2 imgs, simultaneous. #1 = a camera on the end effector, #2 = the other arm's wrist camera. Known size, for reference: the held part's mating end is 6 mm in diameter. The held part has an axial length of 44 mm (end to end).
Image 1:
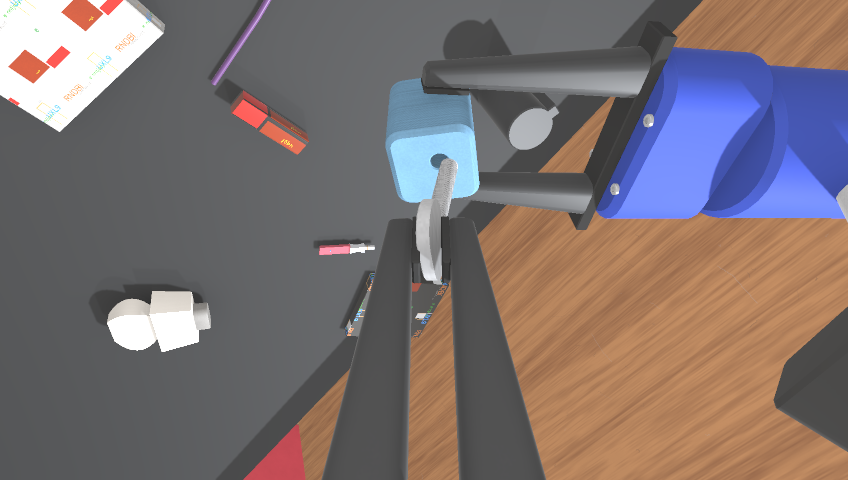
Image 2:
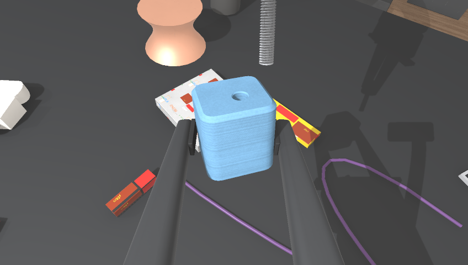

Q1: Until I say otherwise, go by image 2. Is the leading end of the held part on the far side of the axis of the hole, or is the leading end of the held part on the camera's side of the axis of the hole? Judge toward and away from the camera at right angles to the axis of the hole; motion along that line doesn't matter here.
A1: Camera's side
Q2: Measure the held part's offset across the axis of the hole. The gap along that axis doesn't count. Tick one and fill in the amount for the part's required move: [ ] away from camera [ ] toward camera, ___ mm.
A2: Away from camera, 0.8 mm
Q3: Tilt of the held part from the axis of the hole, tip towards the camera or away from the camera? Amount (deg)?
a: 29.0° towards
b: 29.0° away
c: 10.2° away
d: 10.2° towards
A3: d
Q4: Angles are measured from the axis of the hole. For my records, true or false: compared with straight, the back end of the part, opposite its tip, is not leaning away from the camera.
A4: False
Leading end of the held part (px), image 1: (449, 165)
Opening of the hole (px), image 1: (439, 161)
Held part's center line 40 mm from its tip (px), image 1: (428, 251)
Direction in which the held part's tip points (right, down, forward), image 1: [0.17, -0.68, 0.71]
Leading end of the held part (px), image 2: (266, 63)
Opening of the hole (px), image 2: (240, 95)
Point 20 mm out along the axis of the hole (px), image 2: (238, 52)
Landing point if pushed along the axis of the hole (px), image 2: (265, 96)
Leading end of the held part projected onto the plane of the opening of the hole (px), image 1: (447, 137)
